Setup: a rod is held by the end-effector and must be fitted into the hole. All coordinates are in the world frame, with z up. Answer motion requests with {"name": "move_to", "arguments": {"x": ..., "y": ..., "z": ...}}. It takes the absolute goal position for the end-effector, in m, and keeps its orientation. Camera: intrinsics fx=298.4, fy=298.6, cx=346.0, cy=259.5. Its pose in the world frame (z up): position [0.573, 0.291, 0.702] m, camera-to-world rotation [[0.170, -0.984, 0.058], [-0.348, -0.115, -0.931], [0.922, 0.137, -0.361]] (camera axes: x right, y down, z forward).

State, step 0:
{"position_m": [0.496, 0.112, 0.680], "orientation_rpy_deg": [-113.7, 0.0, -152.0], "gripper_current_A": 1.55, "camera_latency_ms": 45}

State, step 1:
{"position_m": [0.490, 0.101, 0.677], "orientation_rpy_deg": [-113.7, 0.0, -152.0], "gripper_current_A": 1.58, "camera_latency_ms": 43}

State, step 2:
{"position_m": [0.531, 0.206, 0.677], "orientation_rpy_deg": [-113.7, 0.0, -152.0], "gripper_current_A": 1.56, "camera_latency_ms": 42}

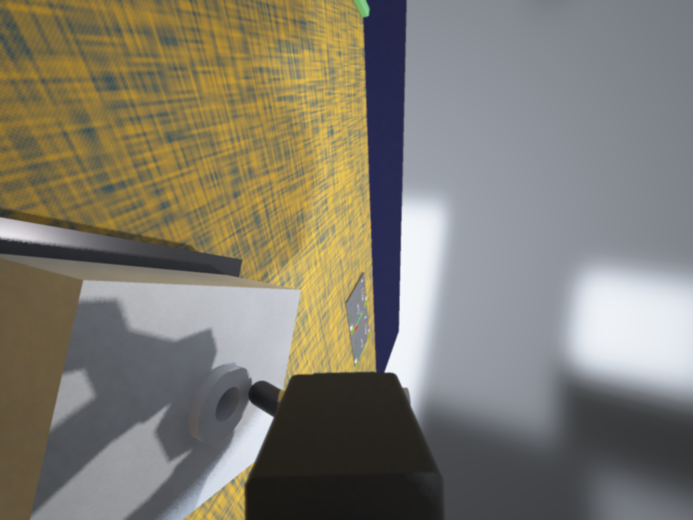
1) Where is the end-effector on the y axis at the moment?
0.206 m
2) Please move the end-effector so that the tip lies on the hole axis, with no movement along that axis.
{"name": "move_to", "arguments": {"x": 0.529, "y": 0.216, "z": 0.677}}
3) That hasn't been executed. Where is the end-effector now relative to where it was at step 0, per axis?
[0.035, 0.094, -0.003]
